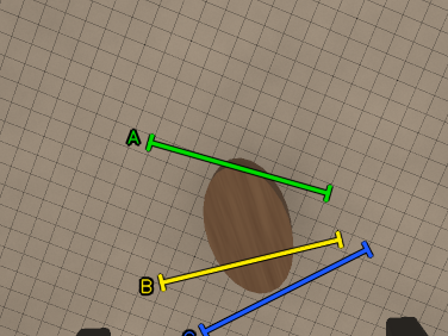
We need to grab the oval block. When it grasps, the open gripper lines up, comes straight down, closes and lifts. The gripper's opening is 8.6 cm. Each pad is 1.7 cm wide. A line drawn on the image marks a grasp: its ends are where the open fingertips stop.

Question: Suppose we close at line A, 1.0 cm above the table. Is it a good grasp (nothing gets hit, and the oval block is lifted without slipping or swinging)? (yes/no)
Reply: no
